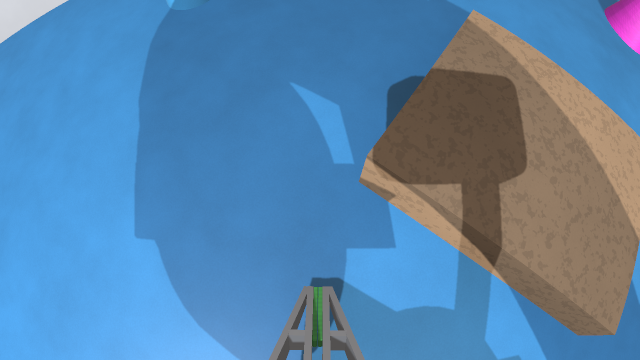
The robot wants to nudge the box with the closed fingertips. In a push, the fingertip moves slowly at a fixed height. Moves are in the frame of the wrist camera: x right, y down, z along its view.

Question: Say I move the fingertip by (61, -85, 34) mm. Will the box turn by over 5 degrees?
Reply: Yes

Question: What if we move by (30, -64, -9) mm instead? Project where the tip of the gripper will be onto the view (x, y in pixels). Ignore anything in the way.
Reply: (393, 136)

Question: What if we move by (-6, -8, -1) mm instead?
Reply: (304, 273)

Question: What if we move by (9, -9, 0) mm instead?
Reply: (339, 270)
